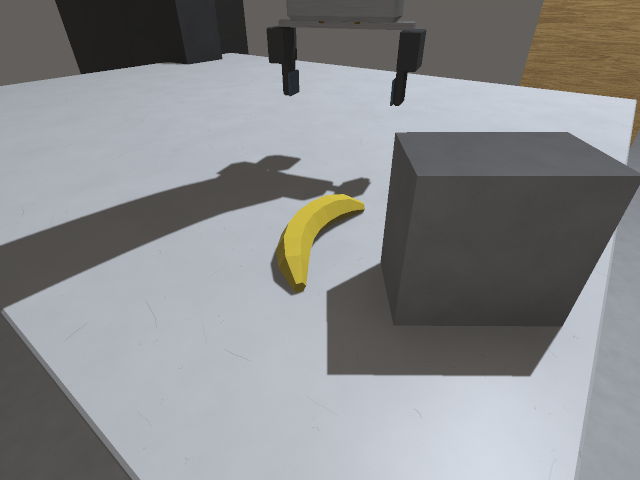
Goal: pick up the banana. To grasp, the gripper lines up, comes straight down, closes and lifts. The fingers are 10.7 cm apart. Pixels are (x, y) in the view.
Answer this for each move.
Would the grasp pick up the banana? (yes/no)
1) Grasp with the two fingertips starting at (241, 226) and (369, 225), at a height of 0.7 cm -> yes
